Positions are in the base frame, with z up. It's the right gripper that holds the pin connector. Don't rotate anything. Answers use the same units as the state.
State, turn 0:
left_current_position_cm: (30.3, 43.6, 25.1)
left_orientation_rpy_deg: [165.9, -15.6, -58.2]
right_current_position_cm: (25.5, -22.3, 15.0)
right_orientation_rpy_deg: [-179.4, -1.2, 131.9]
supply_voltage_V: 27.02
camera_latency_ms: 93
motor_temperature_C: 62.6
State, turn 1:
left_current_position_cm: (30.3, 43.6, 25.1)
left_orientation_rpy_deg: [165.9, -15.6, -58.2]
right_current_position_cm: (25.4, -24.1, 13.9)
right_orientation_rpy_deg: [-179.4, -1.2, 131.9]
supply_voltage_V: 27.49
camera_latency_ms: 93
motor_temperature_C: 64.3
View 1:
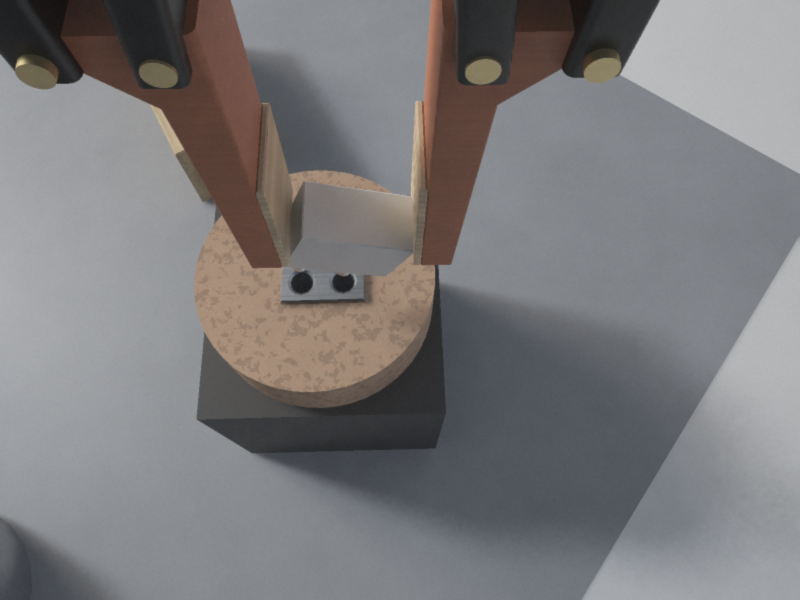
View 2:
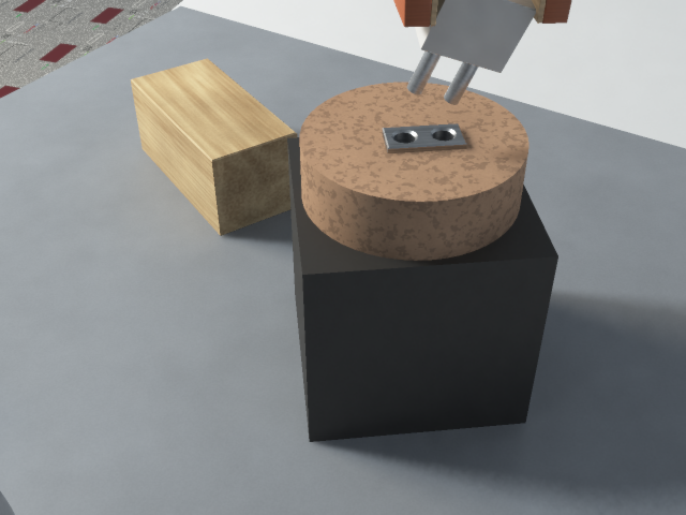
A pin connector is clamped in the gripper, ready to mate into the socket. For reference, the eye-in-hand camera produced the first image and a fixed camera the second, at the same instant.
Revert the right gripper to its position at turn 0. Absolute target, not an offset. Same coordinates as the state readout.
(25.5, -22.3, 15.0)
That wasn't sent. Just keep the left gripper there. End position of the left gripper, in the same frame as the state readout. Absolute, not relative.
(30.3, 43.6, 25.1)
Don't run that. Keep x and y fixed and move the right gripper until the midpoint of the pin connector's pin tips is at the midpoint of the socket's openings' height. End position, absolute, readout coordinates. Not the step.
(25.4, -24.1, 12.5)
